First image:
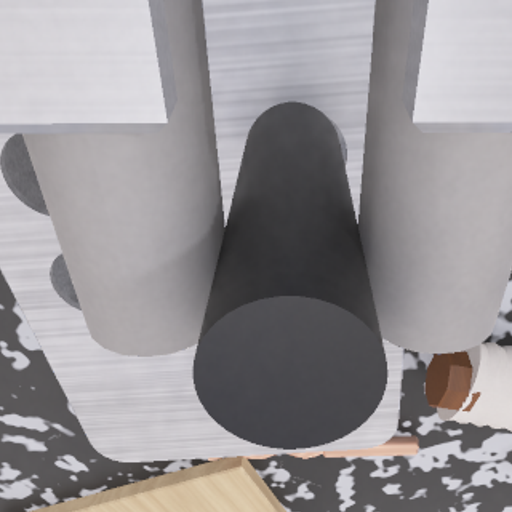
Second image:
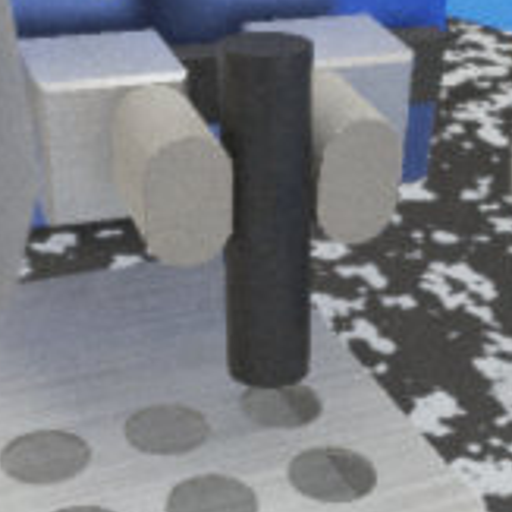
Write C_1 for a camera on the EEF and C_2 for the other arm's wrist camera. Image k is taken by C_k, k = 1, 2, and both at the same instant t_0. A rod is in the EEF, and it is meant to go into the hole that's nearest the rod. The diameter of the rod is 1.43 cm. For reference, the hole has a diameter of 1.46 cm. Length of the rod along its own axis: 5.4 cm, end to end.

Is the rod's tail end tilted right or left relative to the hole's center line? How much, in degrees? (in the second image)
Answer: left, 2.3°

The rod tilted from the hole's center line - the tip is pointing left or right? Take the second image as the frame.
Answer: right
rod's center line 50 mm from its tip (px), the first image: (290, 346)
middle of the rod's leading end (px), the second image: (268, 367)
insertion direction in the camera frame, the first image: [-0.02, -0.70, 0.72]
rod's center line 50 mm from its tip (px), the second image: (265, 73)
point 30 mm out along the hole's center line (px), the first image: (306, 256)
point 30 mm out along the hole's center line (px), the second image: (287, 248)
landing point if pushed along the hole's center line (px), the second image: (267, 396)
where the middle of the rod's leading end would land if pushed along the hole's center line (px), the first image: (292, 139)
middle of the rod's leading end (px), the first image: (293, 154)
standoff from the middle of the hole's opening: 5.9 mm

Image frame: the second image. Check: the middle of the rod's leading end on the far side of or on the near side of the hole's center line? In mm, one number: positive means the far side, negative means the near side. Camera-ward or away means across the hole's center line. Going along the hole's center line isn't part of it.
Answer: 2.2

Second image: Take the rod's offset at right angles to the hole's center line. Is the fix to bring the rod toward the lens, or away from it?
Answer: Toward the lens, 2.2 mm.
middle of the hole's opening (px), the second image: (280, 403)
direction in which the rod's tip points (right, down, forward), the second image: [-0.01, 0.85, 0.53]

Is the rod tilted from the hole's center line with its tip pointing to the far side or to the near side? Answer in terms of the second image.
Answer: near side
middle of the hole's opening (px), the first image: (301, 157)
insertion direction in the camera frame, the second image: [-0.05, 0.80, 0.60]

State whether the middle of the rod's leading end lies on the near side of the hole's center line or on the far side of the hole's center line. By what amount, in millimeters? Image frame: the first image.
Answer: near side, 2.9 mm

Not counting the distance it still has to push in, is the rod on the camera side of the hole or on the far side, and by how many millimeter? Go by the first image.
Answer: On the camera side, 2.9 mm.
